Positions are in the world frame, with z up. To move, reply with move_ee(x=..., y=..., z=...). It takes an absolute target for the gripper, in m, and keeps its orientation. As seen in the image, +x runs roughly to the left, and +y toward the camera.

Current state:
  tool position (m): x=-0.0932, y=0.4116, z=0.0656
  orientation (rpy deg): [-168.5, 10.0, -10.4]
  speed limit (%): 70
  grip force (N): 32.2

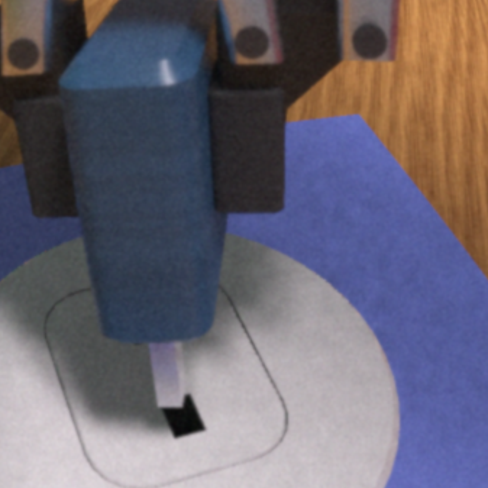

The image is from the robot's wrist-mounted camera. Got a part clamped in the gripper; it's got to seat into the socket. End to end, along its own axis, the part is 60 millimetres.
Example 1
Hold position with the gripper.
move_ee(x=-0.0932, y=0.4116, z=0.0656)
